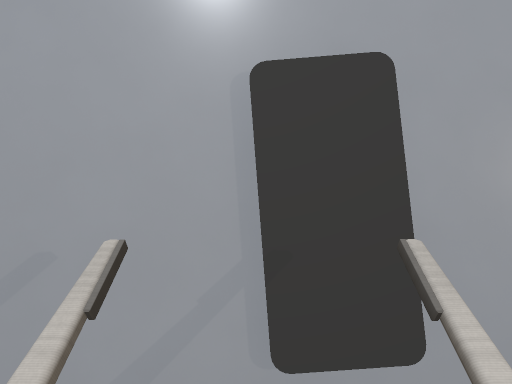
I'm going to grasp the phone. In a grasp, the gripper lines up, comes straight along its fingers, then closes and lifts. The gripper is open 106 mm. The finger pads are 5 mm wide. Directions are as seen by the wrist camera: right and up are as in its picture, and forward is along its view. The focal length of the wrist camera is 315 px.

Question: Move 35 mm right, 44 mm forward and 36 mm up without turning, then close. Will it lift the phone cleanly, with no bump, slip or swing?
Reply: Yes.

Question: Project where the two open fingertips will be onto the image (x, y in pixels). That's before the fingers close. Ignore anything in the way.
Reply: (226, 163) and (426, 162)

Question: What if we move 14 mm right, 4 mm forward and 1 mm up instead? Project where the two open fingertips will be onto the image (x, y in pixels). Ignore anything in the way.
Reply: (166, 238) and (428, 237)
